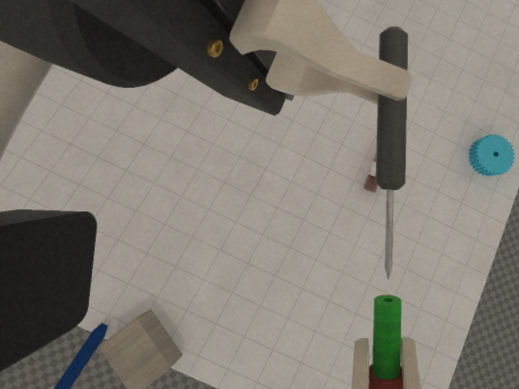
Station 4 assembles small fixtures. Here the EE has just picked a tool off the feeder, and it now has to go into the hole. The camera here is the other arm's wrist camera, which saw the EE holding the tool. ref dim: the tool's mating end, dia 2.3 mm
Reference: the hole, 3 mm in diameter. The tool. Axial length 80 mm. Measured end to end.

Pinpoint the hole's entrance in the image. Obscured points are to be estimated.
(387, 300)
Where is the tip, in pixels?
(388, 279)
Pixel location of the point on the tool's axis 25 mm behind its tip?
(390, 198)
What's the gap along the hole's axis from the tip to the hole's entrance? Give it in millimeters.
6.1 mm
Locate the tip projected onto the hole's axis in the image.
(388, 279)
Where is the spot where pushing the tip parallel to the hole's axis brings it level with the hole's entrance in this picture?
(387, 299)
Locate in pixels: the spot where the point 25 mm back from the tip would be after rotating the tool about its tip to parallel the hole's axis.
(390, 198)
